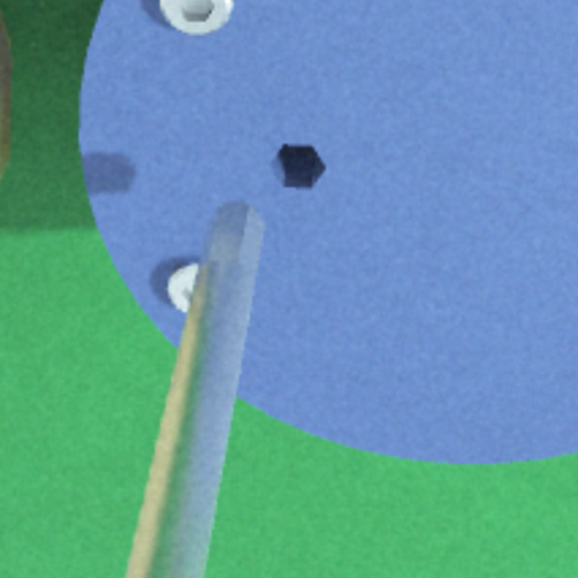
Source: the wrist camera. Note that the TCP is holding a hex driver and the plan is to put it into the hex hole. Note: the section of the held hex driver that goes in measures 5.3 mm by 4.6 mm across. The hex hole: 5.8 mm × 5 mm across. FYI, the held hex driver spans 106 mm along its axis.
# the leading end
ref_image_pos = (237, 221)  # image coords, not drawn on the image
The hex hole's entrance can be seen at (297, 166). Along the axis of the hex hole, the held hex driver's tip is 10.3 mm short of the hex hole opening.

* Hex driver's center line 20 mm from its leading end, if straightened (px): (211, 353)
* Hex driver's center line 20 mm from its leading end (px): (209, 355)

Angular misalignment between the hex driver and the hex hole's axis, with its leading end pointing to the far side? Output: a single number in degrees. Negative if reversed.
-0.6
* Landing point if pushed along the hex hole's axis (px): (247, 165)
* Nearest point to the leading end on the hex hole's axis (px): (290, 222)
